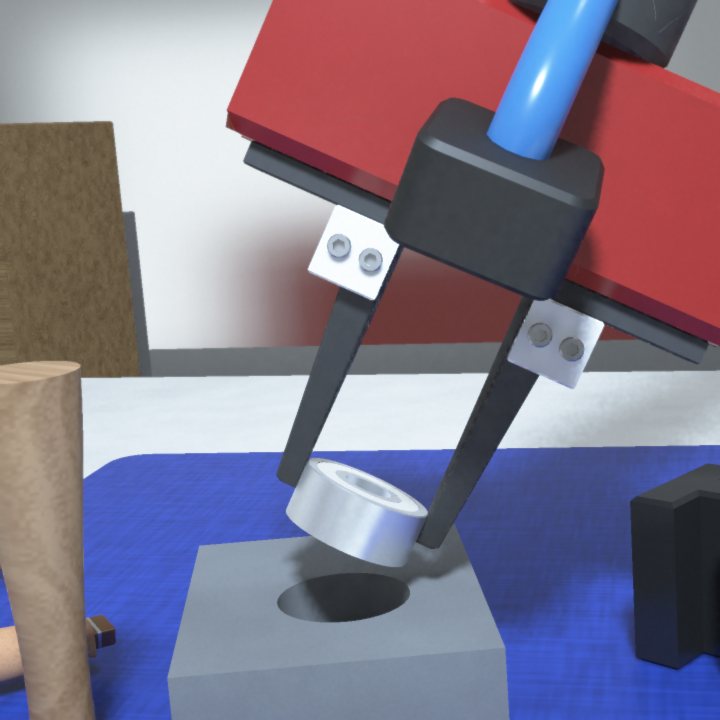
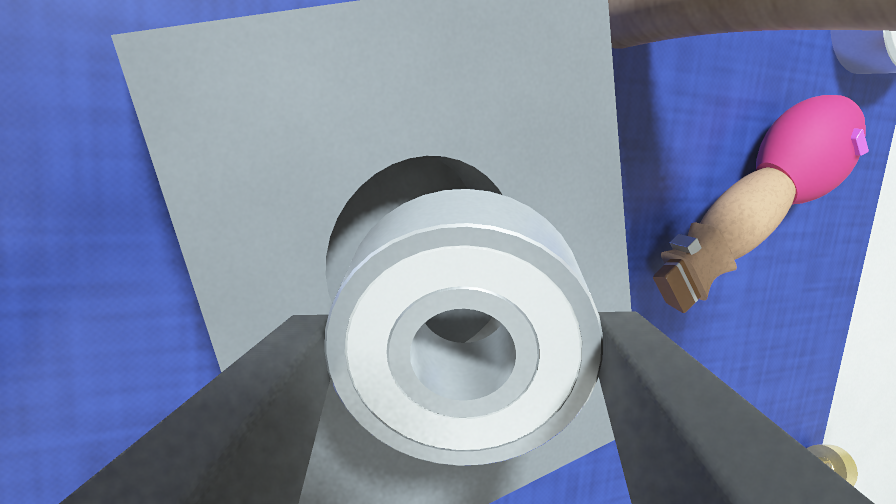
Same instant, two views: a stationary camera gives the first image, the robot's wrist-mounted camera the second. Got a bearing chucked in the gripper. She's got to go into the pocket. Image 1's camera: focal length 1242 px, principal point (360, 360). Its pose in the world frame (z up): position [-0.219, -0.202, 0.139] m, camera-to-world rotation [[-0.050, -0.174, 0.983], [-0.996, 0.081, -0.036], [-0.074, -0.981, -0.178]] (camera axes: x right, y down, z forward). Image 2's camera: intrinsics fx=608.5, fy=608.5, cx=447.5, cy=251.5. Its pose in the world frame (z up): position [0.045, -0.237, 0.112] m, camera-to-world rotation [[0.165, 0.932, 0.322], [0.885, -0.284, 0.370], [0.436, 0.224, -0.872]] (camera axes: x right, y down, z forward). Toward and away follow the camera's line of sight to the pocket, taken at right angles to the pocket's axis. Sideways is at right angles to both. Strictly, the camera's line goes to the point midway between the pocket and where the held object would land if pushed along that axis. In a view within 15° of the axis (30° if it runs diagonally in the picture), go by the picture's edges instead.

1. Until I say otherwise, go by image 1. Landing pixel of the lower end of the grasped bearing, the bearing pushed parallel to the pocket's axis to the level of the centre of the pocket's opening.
(350, 592)
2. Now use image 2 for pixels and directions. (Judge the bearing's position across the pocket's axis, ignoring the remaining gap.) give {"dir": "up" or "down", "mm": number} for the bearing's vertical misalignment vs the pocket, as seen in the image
{"dir": "down", "mm": 3}
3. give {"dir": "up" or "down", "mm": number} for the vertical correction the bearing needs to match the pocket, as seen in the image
{"dir": "up", "mm": 3}
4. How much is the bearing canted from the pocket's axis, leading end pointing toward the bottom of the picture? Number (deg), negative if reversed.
-21.7
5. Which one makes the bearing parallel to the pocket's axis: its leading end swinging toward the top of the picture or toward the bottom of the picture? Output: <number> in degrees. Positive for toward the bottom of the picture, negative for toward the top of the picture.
21.7
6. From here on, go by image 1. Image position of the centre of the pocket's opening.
(343, 596)
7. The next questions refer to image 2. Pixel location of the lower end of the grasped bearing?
(463, 303)
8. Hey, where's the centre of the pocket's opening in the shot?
(428, 260)
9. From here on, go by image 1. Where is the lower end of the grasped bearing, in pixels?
(346, 535)
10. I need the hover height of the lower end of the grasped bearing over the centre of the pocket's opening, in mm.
15 mm
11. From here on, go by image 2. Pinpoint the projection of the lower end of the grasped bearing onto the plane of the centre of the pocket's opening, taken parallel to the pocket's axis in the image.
(420, 275)
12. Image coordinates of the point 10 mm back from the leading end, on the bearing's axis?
(463, 340)
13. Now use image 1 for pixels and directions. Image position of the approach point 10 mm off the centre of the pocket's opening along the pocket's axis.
(340, 558)
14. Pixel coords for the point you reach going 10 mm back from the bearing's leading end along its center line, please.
(362, 499)
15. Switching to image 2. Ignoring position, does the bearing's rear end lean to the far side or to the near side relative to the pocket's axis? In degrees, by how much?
near side, 18.6°
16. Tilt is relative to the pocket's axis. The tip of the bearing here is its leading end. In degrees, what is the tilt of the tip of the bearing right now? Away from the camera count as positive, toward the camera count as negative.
+18.6°
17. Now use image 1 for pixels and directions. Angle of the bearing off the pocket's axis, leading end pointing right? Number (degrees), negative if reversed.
-28.2
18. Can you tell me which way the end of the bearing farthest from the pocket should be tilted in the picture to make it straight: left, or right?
Left
